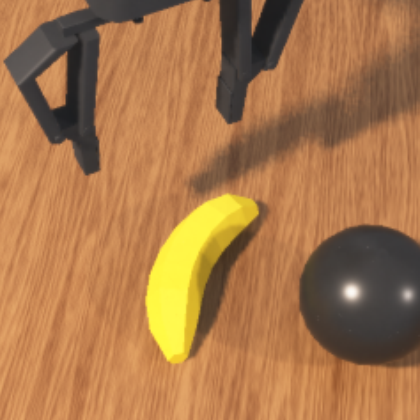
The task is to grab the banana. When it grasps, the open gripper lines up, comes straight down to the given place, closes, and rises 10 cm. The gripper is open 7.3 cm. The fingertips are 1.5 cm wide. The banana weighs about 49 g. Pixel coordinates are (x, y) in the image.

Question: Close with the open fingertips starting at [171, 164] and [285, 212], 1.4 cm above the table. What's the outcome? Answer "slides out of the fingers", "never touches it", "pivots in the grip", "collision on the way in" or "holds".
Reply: slides out of the fingers
